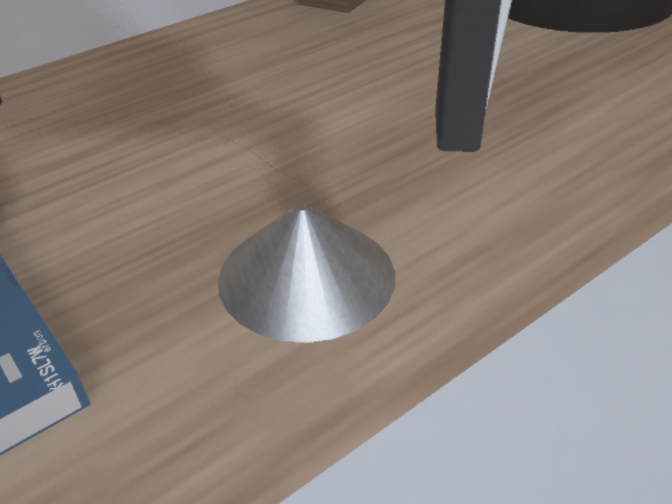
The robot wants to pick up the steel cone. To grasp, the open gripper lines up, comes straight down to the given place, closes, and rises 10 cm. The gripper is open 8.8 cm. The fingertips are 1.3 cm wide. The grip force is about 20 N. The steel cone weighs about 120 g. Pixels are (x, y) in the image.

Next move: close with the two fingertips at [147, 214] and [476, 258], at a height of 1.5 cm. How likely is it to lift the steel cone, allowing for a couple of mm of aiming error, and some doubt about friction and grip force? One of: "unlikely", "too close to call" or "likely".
unlikely
